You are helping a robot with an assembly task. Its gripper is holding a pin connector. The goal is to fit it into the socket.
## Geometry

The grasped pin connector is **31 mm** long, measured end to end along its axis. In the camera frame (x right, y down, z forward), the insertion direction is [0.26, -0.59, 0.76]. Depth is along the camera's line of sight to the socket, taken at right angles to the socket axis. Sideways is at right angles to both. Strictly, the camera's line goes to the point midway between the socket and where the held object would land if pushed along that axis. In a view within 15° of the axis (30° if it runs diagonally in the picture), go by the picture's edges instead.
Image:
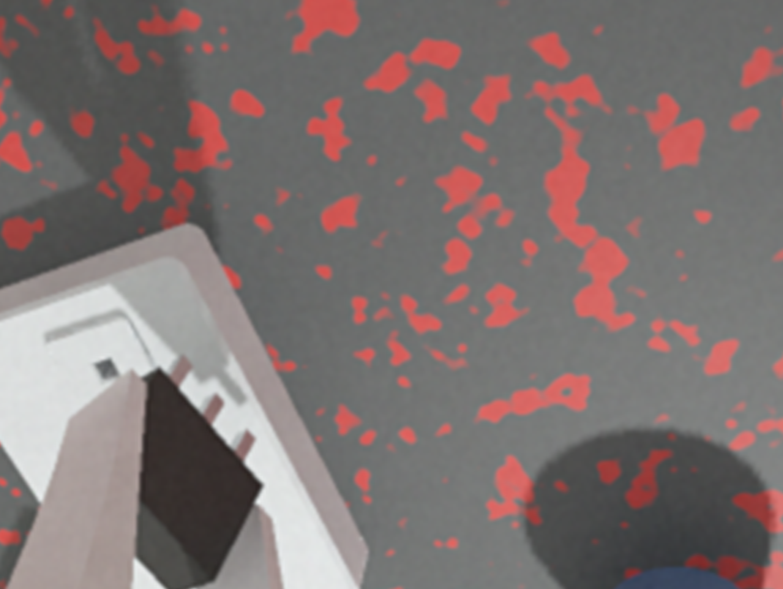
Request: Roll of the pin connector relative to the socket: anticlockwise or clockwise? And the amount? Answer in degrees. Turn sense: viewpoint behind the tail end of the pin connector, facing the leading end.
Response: anticlockwise, 15 degrees

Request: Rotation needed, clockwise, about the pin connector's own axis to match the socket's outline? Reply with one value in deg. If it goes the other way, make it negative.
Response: 15

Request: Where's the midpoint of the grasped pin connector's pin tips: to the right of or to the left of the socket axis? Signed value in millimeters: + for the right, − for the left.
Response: 12.1

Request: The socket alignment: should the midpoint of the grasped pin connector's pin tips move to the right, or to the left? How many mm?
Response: left, 12.1 mm

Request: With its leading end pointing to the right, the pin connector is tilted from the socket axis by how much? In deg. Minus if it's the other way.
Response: 5

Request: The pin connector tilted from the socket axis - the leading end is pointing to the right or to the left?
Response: right

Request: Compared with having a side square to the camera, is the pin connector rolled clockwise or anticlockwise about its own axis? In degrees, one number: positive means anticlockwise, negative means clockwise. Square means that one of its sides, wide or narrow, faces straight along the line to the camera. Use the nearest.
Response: -24

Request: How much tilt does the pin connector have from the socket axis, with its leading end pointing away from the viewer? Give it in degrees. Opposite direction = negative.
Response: -5

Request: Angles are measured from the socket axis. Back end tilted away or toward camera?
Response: away

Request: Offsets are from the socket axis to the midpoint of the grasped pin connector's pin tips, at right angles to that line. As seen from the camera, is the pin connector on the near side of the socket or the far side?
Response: near

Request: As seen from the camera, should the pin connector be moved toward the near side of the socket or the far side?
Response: far

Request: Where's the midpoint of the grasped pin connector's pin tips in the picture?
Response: x=215, y=400

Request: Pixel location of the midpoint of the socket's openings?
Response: x=128, y=408

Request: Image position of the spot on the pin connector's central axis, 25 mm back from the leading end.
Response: x=152, y=502

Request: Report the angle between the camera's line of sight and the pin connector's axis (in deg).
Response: 44 degrees

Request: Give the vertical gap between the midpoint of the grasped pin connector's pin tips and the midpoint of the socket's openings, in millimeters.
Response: 2.7 mm

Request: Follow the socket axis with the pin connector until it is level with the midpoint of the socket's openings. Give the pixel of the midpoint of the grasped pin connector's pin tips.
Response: x=219, y=390

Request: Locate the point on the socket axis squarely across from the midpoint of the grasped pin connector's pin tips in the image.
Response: x=123, y=418
